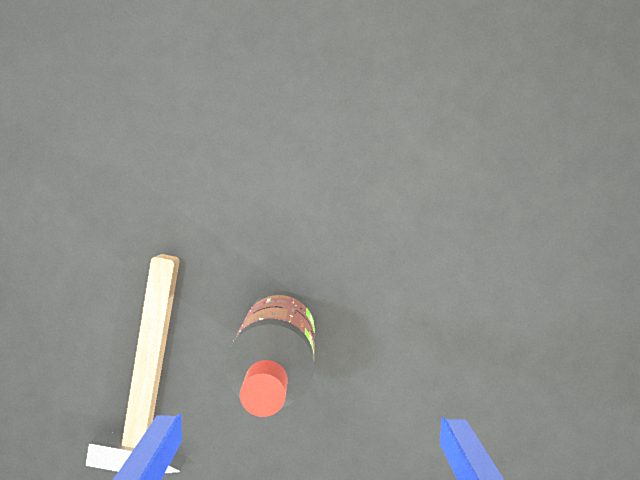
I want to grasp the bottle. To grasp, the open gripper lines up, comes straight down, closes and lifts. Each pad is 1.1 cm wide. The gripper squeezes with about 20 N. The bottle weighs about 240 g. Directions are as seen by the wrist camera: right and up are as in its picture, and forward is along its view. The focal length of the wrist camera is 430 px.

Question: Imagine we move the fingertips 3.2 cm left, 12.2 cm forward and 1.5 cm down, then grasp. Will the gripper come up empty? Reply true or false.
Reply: false

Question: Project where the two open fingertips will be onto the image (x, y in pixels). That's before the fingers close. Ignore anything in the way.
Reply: (192, 369) and (340, 372)

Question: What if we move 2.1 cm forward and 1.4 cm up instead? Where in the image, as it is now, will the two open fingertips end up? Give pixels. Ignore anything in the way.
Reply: (197, 372) and (426, 376)

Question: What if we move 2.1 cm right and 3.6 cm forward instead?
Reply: (253, 393) and (465, 396)
